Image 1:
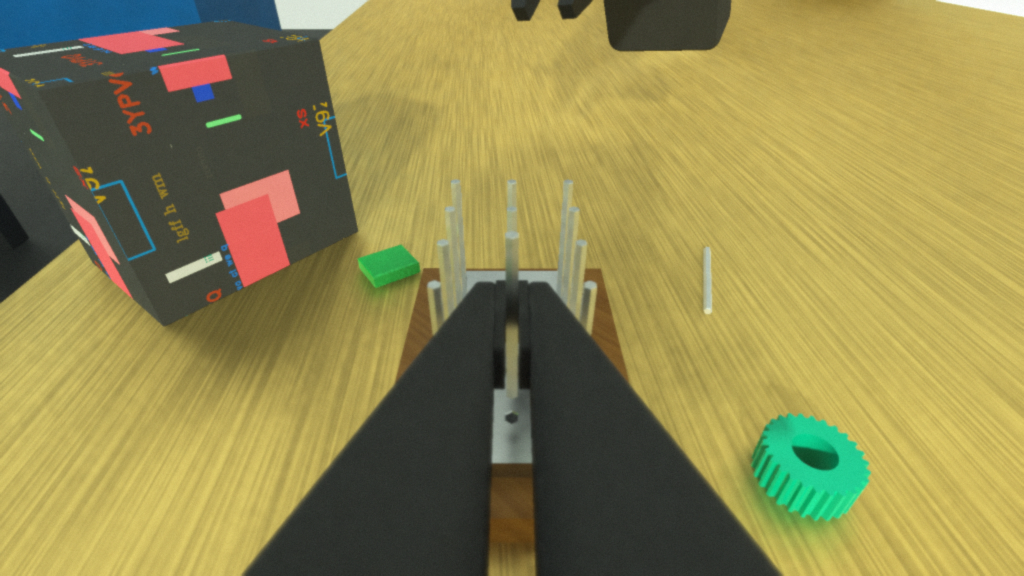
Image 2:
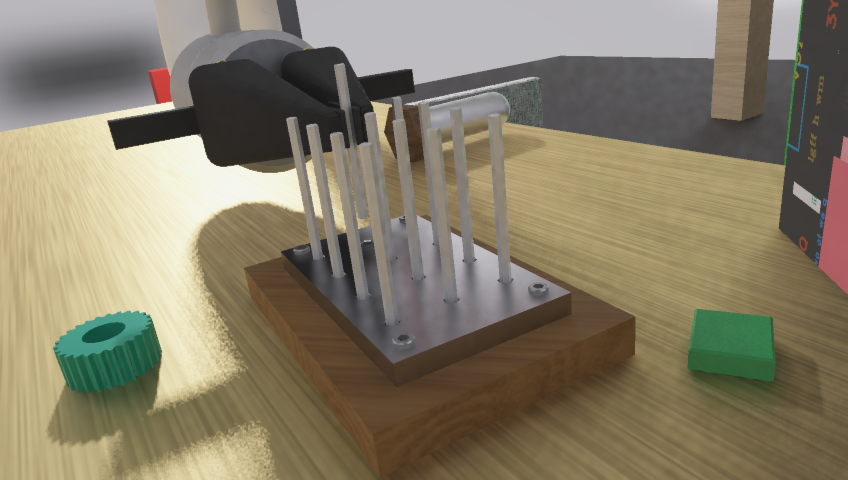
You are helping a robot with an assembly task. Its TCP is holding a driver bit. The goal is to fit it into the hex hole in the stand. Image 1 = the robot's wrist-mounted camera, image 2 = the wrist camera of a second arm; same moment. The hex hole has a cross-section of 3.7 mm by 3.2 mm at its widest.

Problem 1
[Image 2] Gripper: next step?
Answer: It's lined up and straight, so guide it straight in.
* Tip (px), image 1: [512, 394]
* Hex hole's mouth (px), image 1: [511, 417]
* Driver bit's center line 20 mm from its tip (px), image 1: [512, 335]
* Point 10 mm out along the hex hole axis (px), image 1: [511, 390]
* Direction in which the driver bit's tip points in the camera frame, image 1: [0.00, 0.80, 0.59]
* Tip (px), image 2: [363, 217]
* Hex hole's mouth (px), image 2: [367, 242]
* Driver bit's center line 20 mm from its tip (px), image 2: [353, 155]
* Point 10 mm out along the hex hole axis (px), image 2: [362, 212]
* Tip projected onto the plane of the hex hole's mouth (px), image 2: [366, 242]
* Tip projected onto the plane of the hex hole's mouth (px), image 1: [511, 417]
